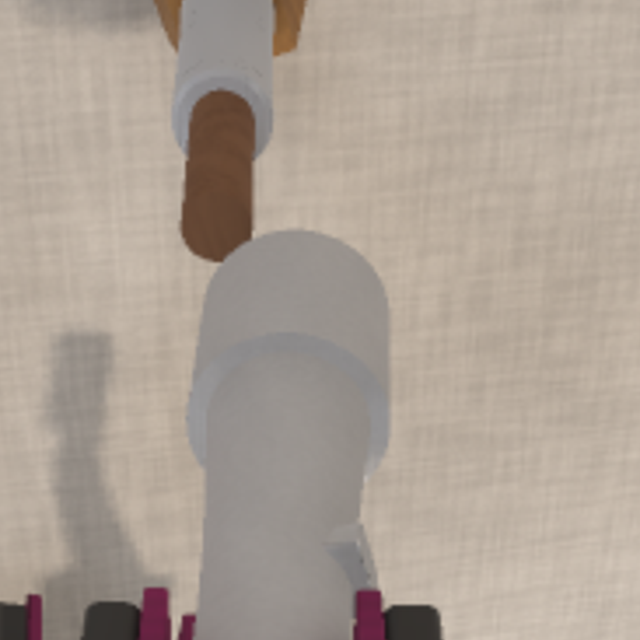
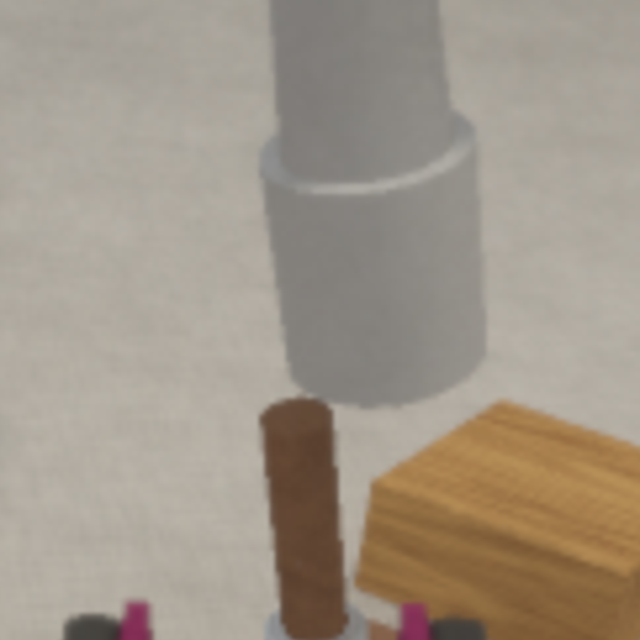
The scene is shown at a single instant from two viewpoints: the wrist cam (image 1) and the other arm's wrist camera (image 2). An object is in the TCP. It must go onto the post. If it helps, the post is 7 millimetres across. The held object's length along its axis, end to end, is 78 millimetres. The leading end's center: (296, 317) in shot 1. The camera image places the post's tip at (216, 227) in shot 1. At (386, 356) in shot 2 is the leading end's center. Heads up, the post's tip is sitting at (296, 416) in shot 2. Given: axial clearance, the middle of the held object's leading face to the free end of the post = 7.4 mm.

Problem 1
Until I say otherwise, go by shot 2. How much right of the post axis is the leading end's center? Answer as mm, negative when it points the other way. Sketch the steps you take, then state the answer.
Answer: Leading end at (386, 356), post at (296, 416)
Gap along the axis ≈ 7.4 mm
Pushed straight on, it lands at (390, 428)
Its miss has a component of 92.7 px right
Scale that way ≈ 10.71 px/mm
Offset = 92.7 / 10.71 = 8.7 mm
Answer: +8.7

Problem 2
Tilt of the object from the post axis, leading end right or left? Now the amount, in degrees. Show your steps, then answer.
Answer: Leading end at (386, 356)
20 mm back along its center line: (365, 136)
If it were straight, that would be at (376, 133)
The difference has a component of 11.1 px left
At about 12.36 px/mm, that's 11.1 / 12.36 = 0.9 mm
Its tail end leans asin(0.9 / 20) = 3° that way, so its leading end points right
Answer: right, 3°

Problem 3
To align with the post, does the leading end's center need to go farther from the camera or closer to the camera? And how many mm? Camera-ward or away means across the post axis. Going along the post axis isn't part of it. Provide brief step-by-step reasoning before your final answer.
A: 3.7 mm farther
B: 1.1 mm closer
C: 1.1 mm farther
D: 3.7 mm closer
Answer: Shot 2: leading end at (386, 356), post at (296, 416)
Shot 1: leading end at (296, 317), post at (216, 227)
Let g be the gap along the axis, d the offset away from shot 2's camera, and s the offset to the right in shot 2
s ≈ 8.7 mm
In shot 2 it looks 4.4 mm out along the axis: 0.86 g + 0.5 d - 0.02 s = 4.4
In shot 1 it looks 7.6 mm out along the axis: 0.43 g - 0.89 d + 0.13 s = 7.6
Solving: g = 7.5 mm, d = -3.7 mm
Answer: A
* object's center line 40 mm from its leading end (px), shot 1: (277, 569)
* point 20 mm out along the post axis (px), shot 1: (211, 331)
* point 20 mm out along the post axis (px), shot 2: (278, 211)
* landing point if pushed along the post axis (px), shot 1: (295, 280)
